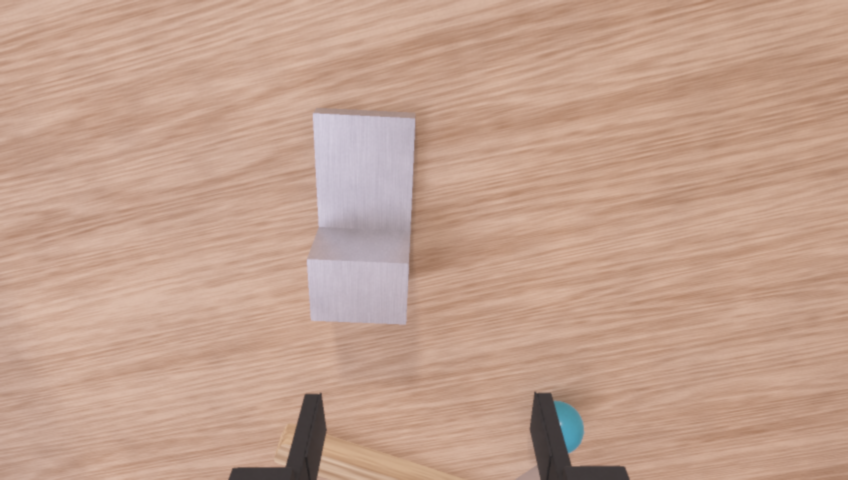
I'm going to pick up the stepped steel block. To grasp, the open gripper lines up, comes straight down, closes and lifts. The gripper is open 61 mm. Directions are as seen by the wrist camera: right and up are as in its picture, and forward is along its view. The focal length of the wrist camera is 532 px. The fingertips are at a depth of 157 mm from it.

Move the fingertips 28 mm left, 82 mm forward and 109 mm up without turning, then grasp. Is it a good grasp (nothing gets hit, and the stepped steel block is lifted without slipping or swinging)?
No.

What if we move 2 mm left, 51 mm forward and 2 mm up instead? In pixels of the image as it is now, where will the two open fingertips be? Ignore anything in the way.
(344, 365) and (500, 364)

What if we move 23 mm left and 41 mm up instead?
(245, 273) and (452, 272)

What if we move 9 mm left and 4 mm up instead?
(294, 396) and (502, 395)

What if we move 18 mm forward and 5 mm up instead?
(334, 378) and (520, 377)
